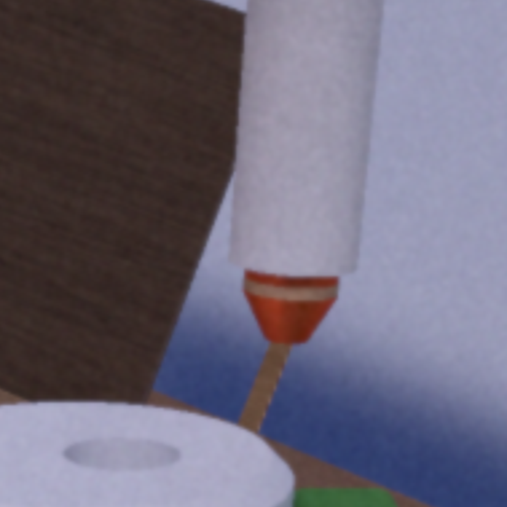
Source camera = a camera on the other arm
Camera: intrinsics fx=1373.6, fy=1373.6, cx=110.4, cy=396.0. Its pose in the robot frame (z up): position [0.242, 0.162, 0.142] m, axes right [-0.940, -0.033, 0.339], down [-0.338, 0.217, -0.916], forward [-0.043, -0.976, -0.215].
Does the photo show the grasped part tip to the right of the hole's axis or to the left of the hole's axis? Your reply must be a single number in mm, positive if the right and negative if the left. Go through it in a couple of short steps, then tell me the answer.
Leading end at [286, 338], hole at [122, 453]
Gap along the axis ≈ 5.9 mm
Pushed straight in, it lands at [282, 407]
Its miss has a component of 158.6 px to the right
Scale that way ≈ 12.72 px/mm
Offset = 158.6 / 12.72 = 12.5 mm
Answer: 12.5
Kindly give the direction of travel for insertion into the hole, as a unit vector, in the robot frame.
[-0.32, -0.02, -0.95]
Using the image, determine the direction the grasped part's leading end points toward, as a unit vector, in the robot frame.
[-0.29, -0.07, -0.95]
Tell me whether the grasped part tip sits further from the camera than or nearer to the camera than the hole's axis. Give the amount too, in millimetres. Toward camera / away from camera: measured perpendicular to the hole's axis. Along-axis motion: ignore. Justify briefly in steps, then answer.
Leading end at [286, 338], hole at [122, 453]
Gap along the axis ≈ 5.9 mm
Pushed straight in, it lands at [282, 407]
Its miss has a component of 51.0 px further from the camera
Scale that way ≈ 3.26 px/mm
Offset = 51.0 / 3.26 = 15.6 mm
Answer: Further, 15.6 mm
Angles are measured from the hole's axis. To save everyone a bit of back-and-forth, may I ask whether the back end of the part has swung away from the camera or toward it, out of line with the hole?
Toward
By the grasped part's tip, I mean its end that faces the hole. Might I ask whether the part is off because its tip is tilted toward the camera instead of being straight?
No
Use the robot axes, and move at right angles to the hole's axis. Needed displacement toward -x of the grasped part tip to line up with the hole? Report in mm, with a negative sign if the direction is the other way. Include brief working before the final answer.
Move to the right ≈ -12.5 mm, along [-0.95, 0.04, 0.32]
Move further from the camera ≈ -15.6 mm, along [-0.04, -1.00, 0.03]
x: -12.5 × -0.95 + -15.6 × -0.04 = 12.5 mm
Answer: -12.5
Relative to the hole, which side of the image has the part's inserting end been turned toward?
Left
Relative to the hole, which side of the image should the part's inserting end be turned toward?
Right
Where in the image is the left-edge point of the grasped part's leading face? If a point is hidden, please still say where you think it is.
[263, 337]
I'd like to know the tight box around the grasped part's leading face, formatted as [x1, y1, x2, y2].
[263, 333, 308, 344]
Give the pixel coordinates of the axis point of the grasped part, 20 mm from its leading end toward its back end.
[307, 92]
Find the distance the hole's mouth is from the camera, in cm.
10.1 cm
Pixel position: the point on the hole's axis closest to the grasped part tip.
[123, 375]
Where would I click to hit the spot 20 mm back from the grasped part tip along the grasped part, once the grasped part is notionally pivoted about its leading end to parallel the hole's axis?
[297, 91]
